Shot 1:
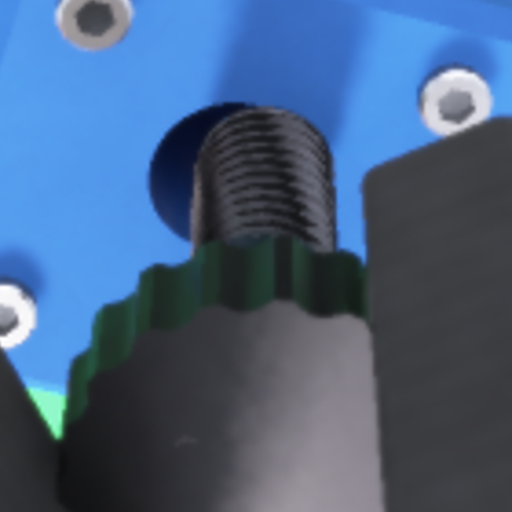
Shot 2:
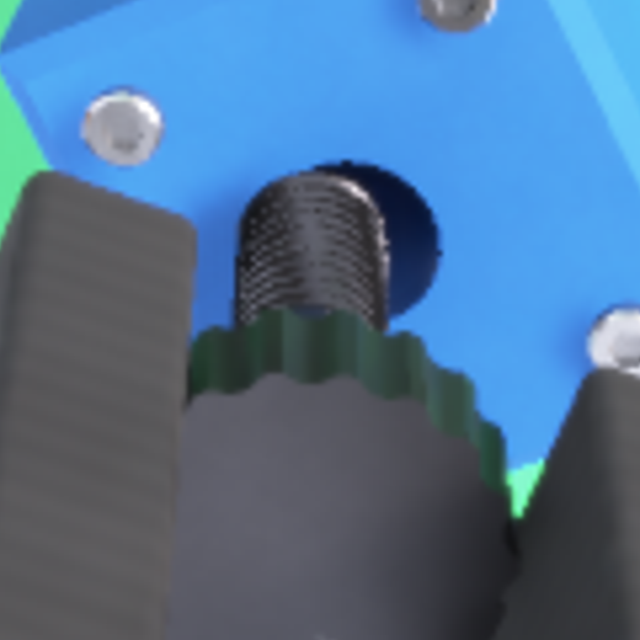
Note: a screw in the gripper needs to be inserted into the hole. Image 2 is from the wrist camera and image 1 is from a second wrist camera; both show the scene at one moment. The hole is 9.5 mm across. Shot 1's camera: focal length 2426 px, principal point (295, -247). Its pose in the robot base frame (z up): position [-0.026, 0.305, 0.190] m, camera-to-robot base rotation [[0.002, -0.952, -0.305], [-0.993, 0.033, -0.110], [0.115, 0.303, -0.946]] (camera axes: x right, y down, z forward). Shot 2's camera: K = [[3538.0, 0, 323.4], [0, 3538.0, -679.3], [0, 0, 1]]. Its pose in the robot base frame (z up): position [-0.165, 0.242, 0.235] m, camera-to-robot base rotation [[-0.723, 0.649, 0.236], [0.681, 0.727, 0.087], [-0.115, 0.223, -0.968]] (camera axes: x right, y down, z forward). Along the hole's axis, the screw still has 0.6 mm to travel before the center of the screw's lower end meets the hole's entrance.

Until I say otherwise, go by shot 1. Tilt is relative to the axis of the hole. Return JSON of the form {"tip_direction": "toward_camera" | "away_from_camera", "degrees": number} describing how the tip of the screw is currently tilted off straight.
{"tip_direction": "toward_camera", "degrees": 2}
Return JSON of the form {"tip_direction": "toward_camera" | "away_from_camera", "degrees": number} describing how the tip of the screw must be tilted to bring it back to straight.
{"tip_direction": "away_from_camera", "degrees": 2}
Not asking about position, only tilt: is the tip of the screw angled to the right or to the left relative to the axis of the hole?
right
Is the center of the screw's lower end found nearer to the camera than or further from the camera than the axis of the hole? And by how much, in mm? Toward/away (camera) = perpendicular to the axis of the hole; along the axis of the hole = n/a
0.7 mm nearer
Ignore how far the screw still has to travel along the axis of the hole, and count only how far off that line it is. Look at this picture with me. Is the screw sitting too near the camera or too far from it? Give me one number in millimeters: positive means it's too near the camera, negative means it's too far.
+0.7 mm
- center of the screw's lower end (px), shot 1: (264, 164)
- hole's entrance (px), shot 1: (230, 177)
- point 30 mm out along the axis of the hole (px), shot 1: (289, 486)
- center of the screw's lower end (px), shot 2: (311, 234)
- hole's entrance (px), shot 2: (351, 243)
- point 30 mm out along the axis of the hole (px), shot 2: (279, 566)
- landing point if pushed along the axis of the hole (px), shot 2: (312, 229)
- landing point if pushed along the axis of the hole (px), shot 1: (263, 159)
